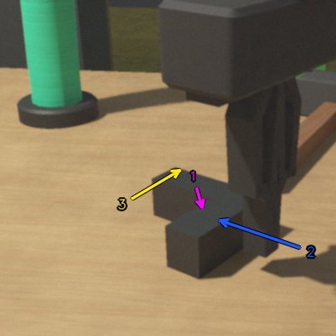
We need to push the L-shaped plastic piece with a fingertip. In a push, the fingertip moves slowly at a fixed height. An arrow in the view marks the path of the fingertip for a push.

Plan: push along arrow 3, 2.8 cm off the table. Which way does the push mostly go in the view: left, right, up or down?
right

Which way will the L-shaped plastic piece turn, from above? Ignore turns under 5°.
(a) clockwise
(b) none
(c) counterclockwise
a
